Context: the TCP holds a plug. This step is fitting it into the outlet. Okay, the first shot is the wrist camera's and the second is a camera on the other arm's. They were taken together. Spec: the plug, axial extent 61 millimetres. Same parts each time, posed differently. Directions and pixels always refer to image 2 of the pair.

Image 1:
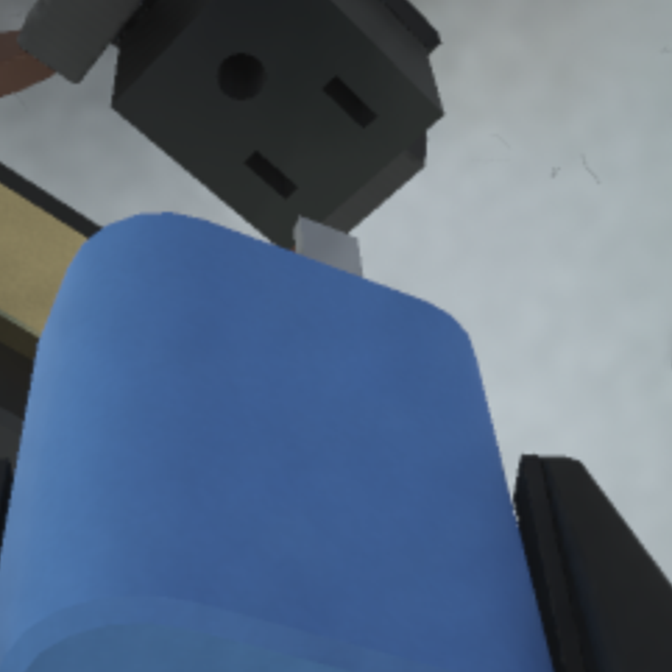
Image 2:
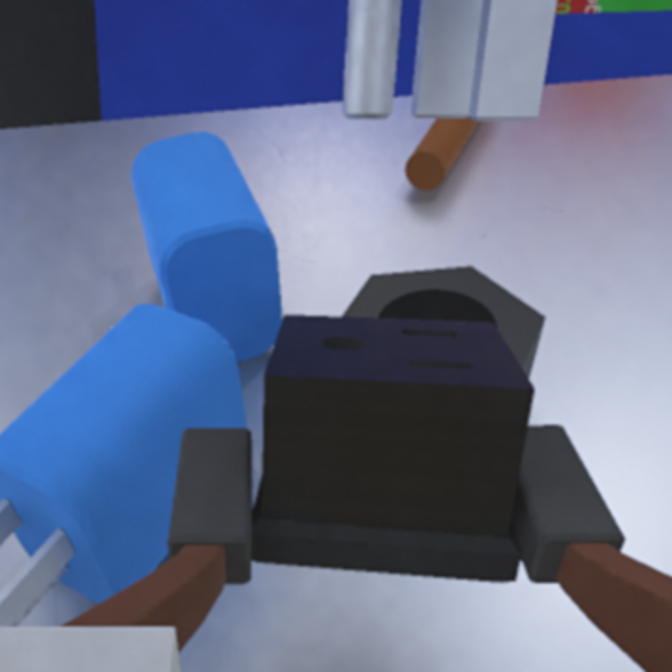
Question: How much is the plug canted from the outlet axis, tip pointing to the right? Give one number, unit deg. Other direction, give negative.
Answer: 0
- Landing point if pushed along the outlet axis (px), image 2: (397, 359)
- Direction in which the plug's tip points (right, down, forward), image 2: [0.00, 0.90, 0.43]

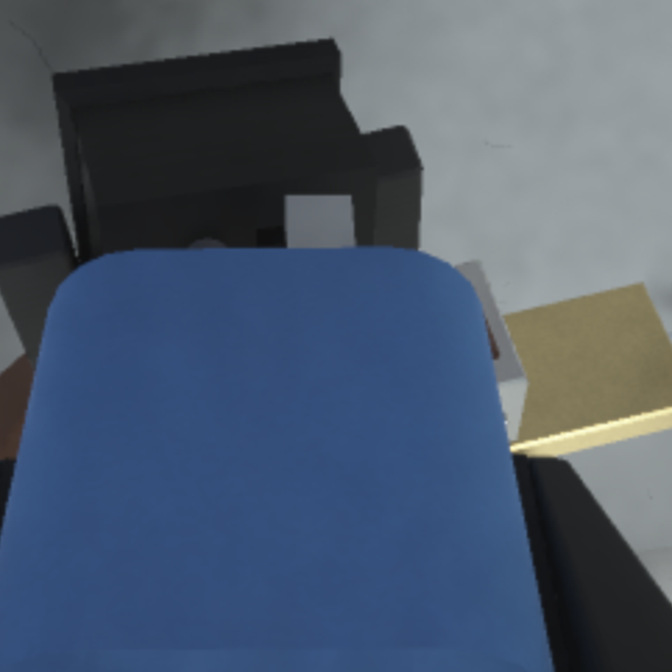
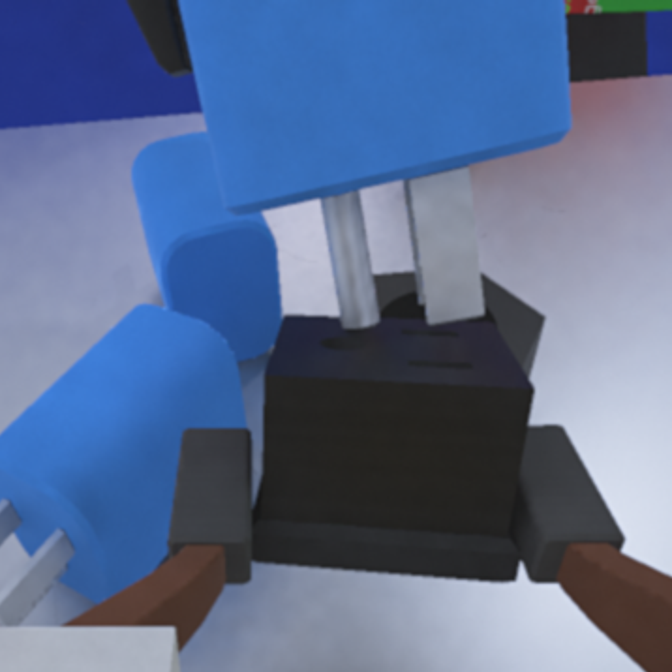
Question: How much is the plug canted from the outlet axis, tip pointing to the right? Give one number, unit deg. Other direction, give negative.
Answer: 14
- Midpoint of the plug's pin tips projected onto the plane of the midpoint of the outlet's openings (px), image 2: (406, 333)
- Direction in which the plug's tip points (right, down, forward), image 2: [0.22, 0.91, 0.34]

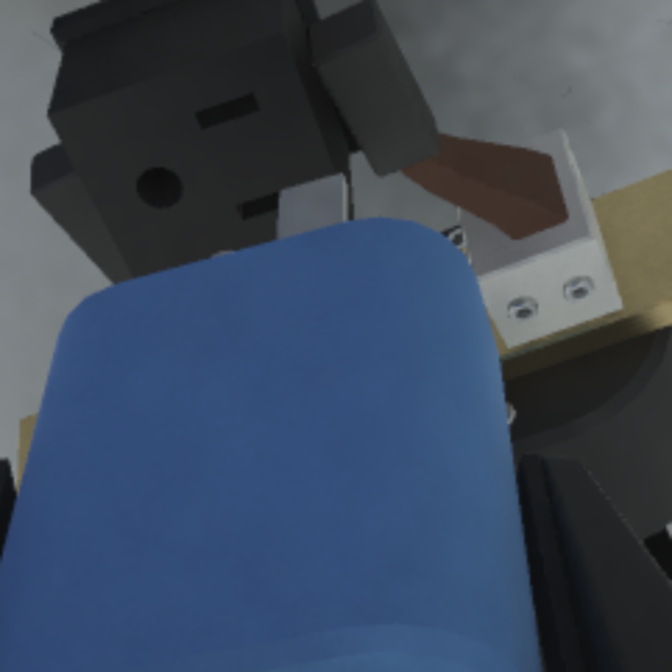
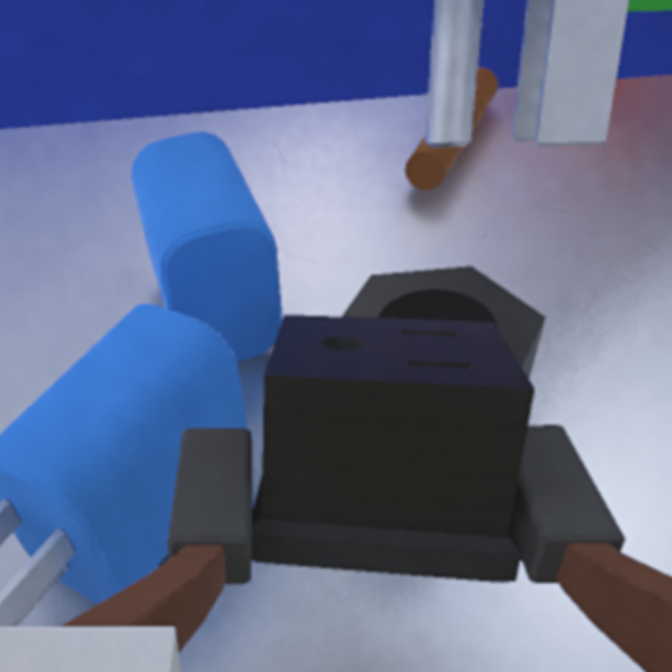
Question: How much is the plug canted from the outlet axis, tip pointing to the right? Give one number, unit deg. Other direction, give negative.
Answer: 2
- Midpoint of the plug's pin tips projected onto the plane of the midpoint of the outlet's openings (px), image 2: (474, 347)
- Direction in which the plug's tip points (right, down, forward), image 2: [0.03, 0.90, 0.42]

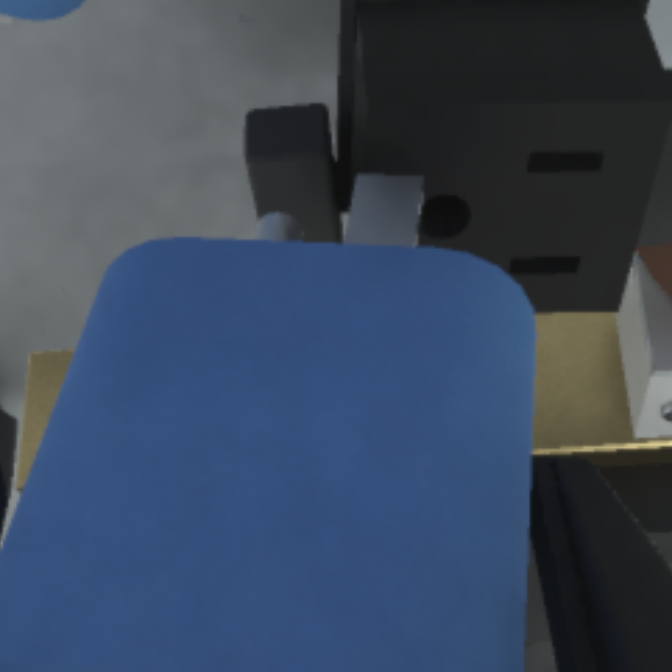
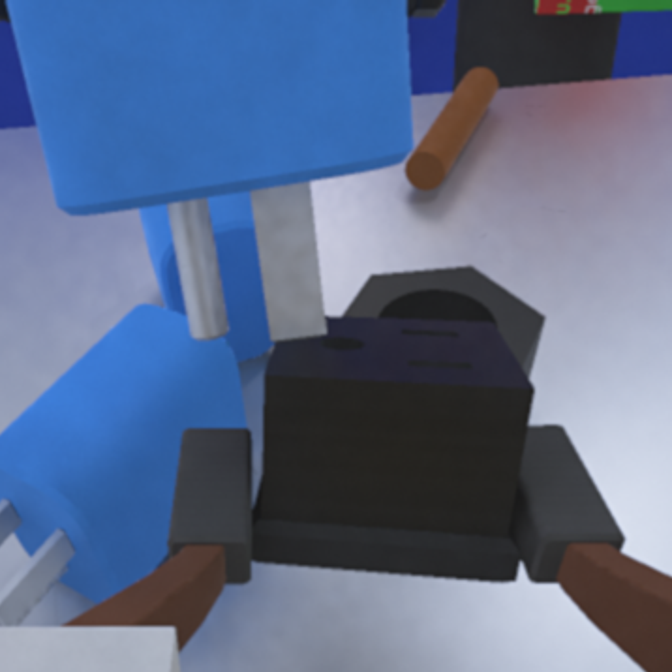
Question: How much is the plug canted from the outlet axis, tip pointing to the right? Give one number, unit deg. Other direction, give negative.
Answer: 9
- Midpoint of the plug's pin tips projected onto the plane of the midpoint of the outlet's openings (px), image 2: (257, 340)
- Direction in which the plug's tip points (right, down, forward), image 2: [0.15, 0.90, 0.40]

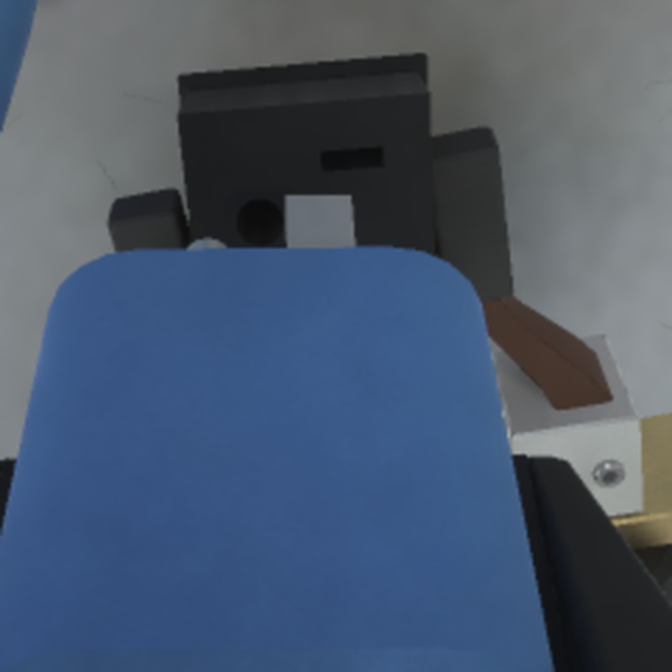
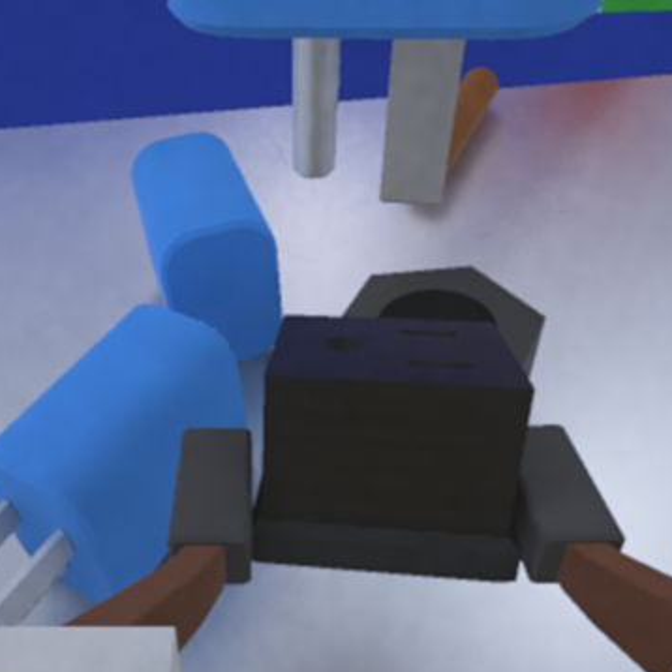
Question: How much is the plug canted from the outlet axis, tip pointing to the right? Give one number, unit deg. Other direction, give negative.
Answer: 0
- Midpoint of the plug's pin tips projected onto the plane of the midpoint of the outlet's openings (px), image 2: (353, 341)
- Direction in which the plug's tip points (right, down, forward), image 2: [0.05, 0.71, 0.70]

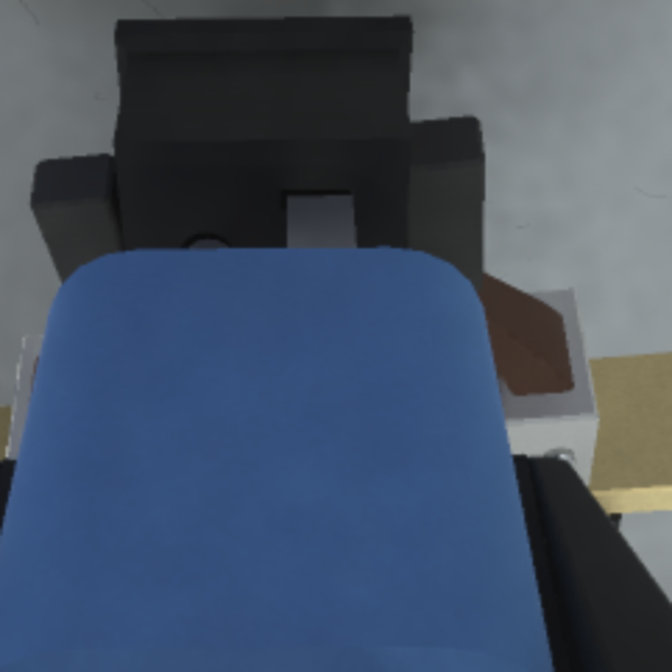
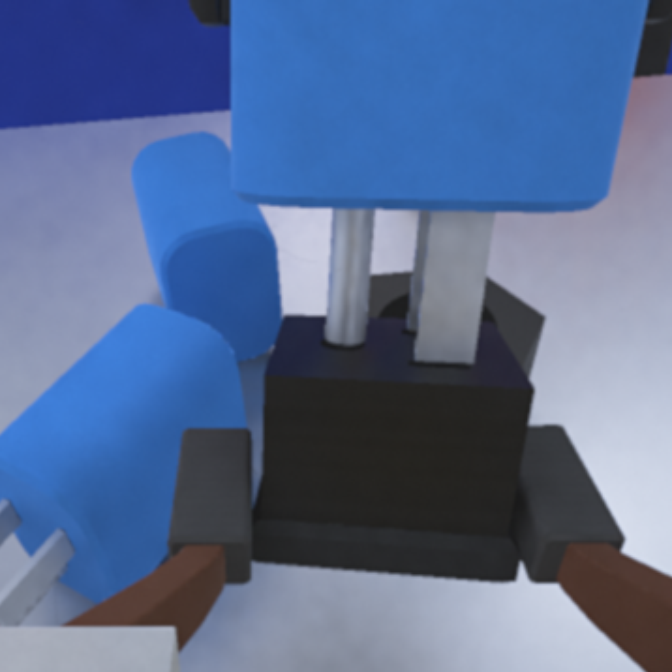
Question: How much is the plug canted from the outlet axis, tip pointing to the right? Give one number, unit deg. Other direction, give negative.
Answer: 0
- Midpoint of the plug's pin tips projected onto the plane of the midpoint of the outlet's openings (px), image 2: (393, 345)
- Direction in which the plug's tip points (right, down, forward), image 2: [0.00, 0.90, 0.43]
